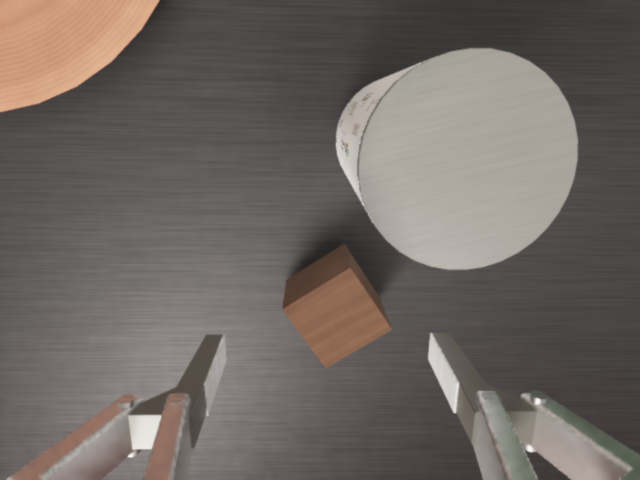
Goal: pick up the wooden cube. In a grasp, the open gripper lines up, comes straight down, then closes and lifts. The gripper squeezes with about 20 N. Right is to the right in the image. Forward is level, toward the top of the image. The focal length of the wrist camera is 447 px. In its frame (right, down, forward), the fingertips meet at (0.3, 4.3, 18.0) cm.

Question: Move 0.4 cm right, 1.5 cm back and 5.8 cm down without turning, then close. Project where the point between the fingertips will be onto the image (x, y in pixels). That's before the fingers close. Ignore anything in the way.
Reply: (331, 315)

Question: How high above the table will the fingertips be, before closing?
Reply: 3.7 cm

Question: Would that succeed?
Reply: Yes.
